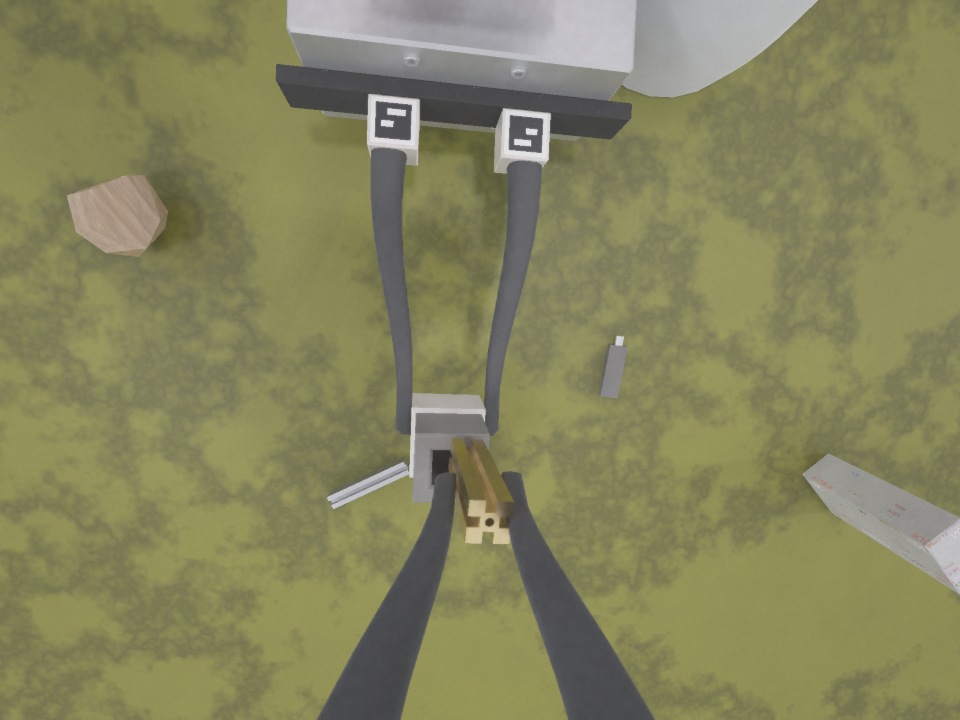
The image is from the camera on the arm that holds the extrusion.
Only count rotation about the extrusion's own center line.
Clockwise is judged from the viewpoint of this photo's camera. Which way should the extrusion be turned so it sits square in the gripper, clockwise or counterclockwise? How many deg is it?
counterclockwise, 7°
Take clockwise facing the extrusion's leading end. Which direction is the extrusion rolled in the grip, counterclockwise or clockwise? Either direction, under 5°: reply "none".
counterclockwise
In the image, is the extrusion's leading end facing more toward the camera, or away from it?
away
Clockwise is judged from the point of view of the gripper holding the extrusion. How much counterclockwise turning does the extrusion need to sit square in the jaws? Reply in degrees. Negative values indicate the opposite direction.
7
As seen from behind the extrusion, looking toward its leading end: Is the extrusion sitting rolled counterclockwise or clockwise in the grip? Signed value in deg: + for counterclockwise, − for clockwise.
-7
